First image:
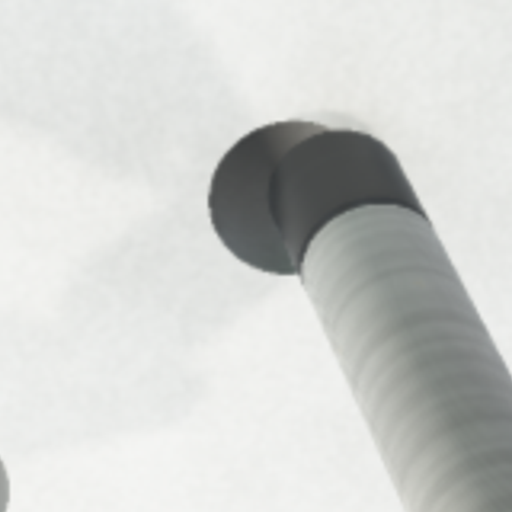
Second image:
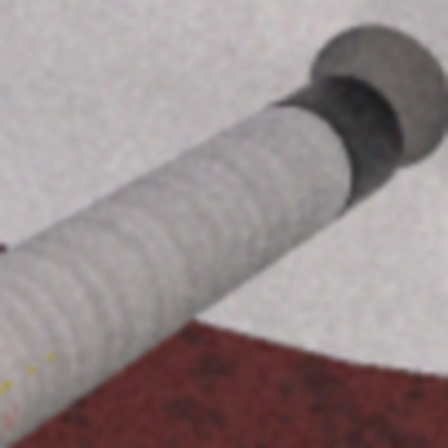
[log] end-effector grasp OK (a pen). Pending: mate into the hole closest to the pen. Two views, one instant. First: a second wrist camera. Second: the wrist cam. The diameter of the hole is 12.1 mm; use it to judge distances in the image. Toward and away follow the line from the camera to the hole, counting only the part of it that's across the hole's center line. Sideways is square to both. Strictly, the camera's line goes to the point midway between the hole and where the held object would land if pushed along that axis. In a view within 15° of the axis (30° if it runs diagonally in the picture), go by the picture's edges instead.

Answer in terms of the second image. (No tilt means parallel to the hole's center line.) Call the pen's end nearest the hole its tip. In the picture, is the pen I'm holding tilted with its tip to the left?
No
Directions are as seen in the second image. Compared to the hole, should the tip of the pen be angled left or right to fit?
Left.
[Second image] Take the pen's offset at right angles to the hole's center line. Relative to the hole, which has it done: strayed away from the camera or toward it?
away
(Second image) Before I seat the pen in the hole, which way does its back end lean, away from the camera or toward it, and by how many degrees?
Toward the camera, by 3 degrees.
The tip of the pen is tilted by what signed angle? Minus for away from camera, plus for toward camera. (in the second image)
-3°
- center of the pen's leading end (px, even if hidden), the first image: (333, 184)
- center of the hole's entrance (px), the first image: (292, 199)
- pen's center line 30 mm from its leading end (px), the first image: (452, 428)
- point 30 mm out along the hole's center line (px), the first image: (401, 390)
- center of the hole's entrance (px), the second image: (379, 98)
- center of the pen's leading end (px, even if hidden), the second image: (349, 134)
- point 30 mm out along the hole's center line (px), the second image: (223, 261)
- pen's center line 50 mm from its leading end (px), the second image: (4, 347)
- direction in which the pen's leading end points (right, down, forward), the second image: [0.48, -0.34, 0.81]
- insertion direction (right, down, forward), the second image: [0.43, -0.46, 0.78]
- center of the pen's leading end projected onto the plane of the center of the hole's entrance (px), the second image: (357, 125)
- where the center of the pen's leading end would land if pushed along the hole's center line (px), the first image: (327, 174)
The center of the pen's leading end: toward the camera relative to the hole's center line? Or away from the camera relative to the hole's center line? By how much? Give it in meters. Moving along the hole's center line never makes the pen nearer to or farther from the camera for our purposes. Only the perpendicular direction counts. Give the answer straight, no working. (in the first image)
0.000 m
